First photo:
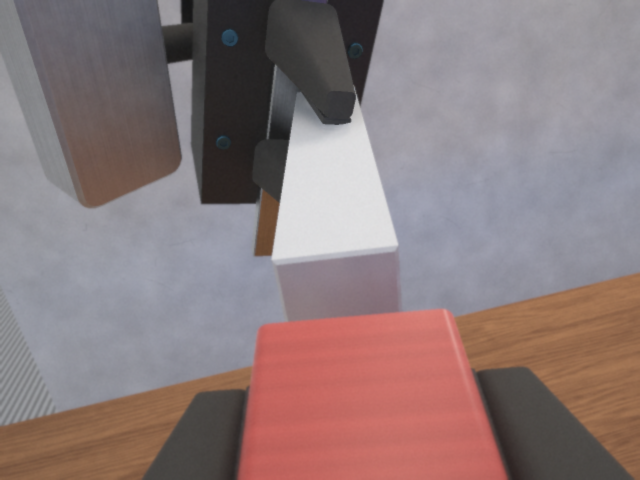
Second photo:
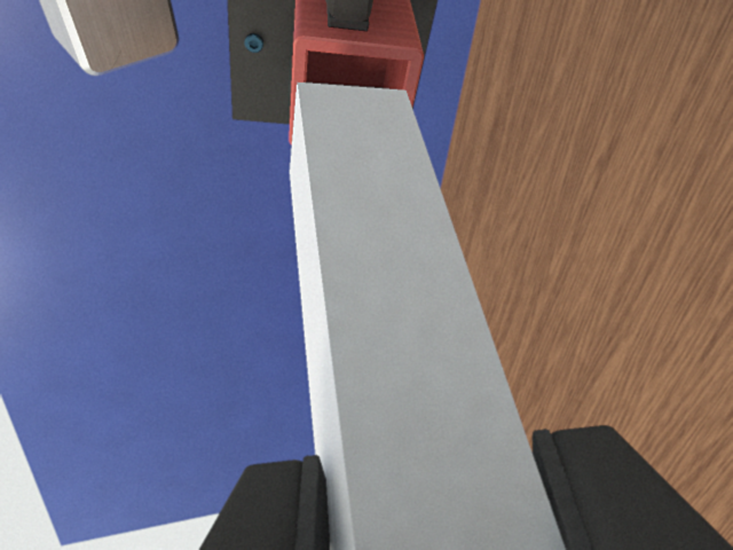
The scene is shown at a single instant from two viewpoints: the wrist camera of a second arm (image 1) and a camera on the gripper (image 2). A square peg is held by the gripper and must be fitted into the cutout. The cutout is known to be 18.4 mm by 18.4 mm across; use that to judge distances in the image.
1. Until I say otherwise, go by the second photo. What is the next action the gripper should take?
Tilt the square peg's tail end 5 degrees to the left, pivoting on its tip. Move the square peg 2 mm to the right and 2 mm further from the camera. Then push it straight in.

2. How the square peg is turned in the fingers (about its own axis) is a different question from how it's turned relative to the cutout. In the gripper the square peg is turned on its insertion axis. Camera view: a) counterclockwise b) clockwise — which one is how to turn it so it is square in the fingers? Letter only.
a
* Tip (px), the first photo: [341, 305]
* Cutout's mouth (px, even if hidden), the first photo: [359, 379]
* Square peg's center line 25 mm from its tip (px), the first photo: [336, 226]
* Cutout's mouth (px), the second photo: [352, 102]
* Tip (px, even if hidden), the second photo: [344, 131]
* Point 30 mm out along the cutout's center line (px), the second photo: [361, 207]
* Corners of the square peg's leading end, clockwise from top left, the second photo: [300, 83], [401, 91], [382, 171], [293, 167]
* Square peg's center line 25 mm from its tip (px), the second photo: [365, 230]
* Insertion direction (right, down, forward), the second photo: [-0.06, -0.76, 0.65]
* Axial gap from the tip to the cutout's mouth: 12 mm
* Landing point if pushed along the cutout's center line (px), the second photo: [342, 93]
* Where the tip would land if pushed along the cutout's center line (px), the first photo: [345, 369]

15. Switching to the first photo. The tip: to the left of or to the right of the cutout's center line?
Left

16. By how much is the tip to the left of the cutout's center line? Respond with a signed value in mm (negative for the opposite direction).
2
